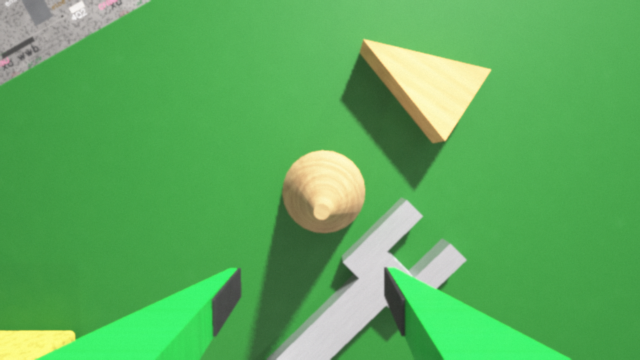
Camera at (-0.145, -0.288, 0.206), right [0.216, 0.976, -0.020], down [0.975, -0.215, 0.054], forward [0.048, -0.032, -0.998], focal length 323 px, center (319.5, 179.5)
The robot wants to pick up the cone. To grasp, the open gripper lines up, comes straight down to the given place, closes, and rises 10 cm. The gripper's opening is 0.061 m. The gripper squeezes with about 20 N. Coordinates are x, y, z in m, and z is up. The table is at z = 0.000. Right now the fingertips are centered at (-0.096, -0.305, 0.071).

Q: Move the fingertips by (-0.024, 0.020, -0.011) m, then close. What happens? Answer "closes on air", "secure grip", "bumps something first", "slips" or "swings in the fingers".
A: secure grip

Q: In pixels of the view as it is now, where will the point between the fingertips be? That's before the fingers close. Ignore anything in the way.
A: (343, 214)

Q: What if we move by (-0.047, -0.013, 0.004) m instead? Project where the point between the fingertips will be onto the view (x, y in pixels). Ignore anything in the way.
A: (255, 180)

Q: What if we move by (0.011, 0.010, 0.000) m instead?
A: (341, 301)

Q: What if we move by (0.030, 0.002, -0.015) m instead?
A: (330, 330)

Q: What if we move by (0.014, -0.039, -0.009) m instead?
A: (236, 321)
